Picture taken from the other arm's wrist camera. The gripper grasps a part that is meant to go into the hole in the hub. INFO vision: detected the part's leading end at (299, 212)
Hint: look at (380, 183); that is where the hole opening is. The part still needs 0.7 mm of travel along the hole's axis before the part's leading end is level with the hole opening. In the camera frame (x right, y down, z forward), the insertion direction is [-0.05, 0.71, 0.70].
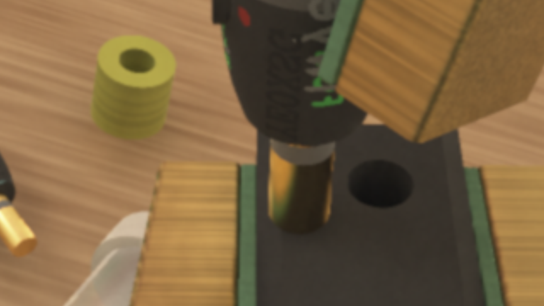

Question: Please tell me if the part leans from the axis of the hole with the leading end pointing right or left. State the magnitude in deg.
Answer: 0 degrees
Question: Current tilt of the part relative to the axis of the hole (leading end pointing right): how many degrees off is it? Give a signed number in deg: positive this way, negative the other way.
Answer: 0
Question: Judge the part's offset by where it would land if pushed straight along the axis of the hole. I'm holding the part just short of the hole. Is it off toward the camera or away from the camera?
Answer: It's off toward the camera.
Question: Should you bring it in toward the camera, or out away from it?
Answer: Out away from it
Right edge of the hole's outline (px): (413, 186)
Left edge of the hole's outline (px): (346, 180)
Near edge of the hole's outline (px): (378, 207)
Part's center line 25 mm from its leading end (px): (309, 15)
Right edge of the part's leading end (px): (329, 215)
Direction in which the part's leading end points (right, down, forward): [-0.05, 0.71, 0.70]
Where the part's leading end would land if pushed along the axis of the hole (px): (298, 217)
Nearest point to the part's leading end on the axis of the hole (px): (380, 178)
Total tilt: 0 degrees
